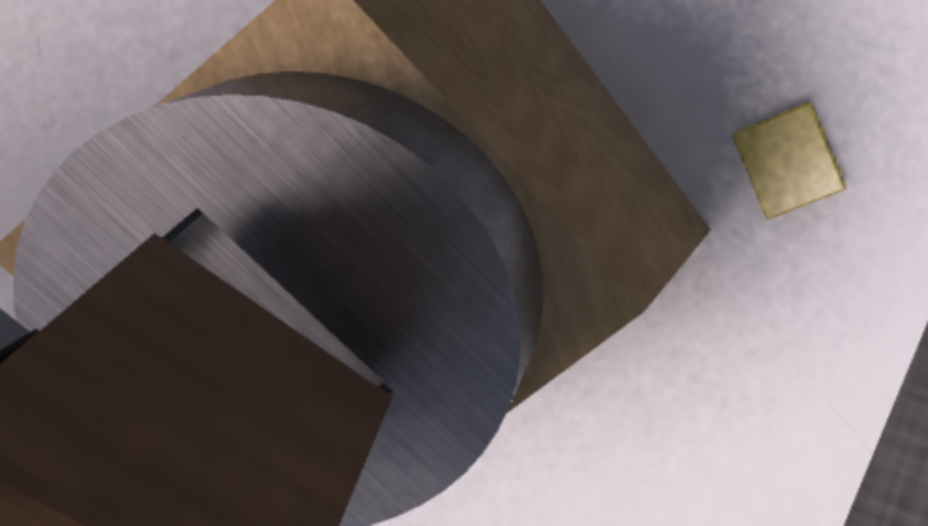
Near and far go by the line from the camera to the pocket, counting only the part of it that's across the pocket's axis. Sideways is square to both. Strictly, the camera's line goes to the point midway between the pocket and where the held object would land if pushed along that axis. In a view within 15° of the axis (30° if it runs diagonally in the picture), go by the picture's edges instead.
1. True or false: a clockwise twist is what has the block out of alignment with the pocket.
False

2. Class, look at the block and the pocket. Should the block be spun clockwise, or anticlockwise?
clockwise

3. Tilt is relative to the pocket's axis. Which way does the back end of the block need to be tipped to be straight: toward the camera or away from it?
The back end needs to be tipped away from the camera.

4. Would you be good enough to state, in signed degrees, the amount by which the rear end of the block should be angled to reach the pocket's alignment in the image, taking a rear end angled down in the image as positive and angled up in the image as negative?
-9°

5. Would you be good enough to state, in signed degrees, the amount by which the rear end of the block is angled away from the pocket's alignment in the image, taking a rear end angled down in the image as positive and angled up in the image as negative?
+9°

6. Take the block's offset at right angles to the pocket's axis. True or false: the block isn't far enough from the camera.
True

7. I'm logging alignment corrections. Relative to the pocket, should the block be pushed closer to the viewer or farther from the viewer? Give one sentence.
It should be pushed farther from the viewer.

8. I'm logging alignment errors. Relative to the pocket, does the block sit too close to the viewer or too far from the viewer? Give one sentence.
It sits too close to the viewer.
